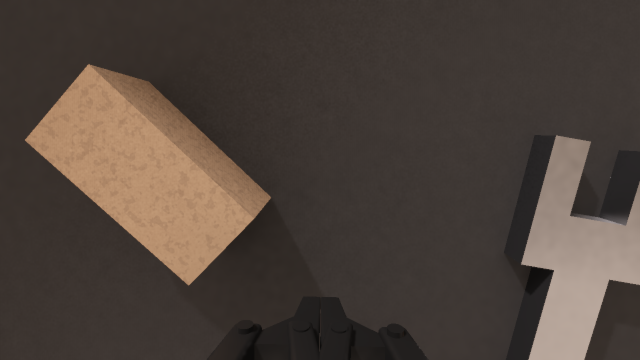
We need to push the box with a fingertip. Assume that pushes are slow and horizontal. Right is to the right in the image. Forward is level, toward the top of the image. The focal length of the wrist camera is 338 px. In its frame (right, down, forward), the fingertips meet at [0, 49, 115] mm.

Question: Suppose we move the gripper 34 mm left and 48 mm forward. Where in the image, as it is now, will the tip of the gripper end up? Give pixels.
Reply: [215, 183]

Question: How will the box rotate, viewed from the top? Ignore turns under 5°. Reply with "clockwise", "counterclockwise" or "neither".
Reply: counterclockwise
